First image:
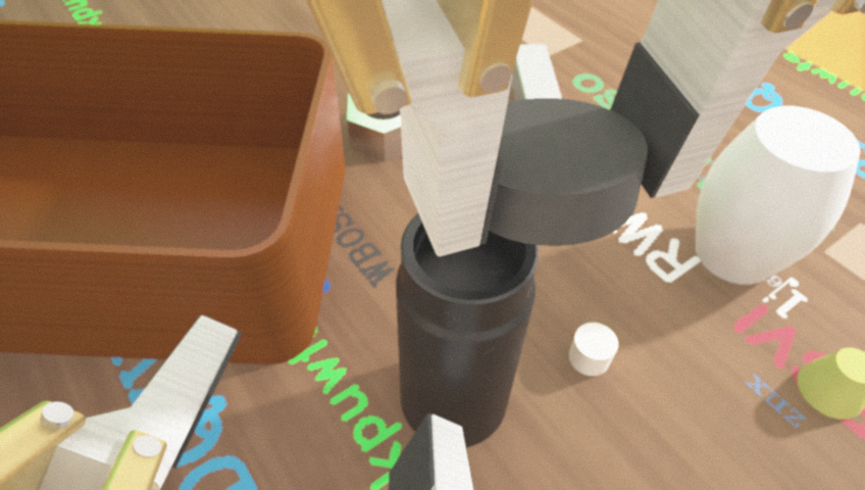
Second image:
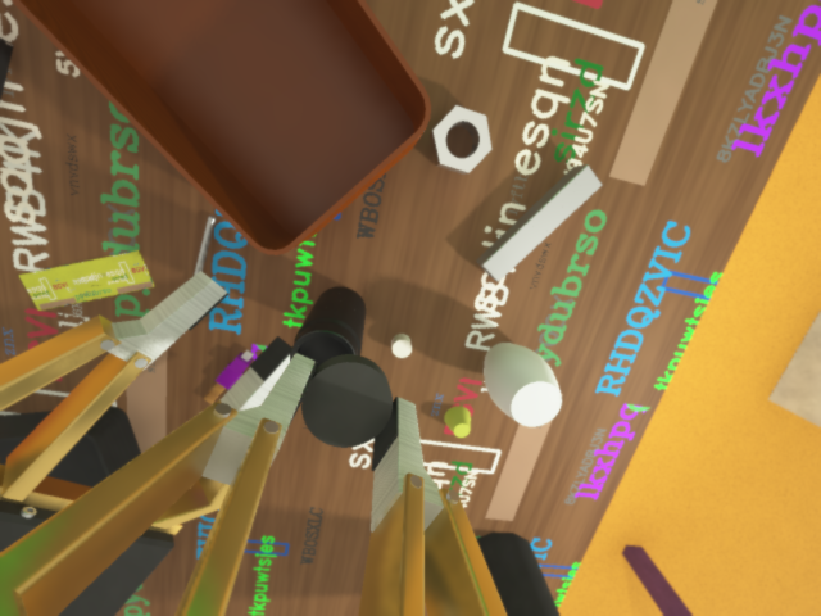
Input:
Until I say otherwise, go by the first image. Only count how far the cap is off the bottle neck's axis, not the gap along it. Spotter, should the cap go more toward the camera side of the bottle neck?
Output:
Yes
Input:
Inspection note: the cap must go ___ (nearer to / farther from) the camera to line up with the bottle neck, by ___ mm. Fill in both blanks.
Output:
Nearer to, 6 mm
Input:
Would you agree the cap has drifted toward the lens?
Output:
No
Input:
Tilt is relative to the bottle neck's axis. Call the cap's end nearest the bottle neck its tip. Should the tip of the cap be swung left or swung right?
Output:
It should be swung left.
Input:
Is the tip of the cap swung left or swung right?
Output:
It's swung right.
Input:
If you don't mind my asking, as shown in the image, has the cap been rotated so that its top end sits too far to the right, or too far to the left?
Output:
Its top end sits 5.7° too far to the left.
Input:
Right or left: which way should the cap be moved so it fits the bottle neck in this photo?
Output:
left
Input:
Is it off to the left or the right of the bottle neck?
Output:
right
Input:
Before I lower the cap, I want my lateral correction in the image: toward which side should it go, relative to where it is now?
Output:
The left.
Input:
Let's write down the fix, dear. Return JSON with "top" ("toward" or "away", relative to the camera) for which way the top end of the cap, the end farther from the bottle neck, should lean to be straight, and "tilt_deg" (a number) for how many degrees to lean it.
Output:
{"top": "toward", "tilt_deg": 9.5}
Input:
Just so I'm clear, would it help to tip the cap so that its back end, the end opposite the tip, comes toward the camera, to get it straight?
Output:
Yes
